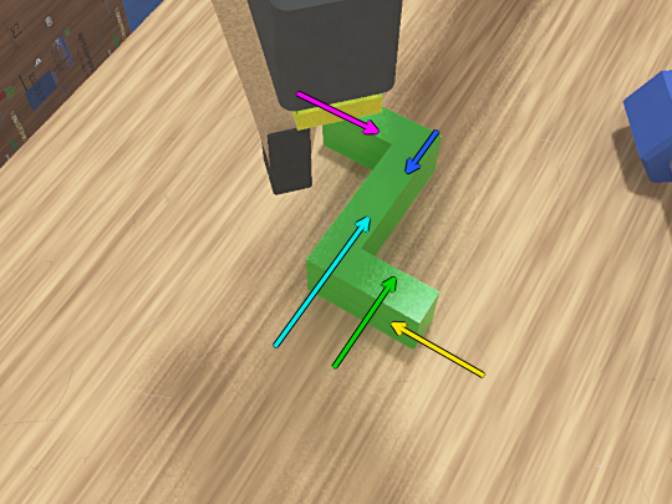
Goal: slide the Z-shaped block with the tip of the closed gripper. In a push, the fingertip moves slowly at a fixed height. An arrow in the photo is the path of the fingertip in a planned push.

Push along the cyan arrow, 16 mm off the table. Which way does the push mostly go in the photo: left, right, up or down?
up

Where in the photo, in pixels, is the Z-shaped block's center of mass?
(375, 211)

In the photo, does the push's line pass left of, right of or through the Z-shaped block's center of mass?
Through it

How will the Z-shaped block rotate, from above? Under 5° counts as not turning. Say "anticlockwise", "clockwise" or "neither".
neither
